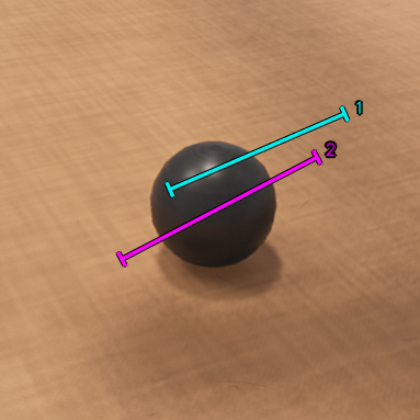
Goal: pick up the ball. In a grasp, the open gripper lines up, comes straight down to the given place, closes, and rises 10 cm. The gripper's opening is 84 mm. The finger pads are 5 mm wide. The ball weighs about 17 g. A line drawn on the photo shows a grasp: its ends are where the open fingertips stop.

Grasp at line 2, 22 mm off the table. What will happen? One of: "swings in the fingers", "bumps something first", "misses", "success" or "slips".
success
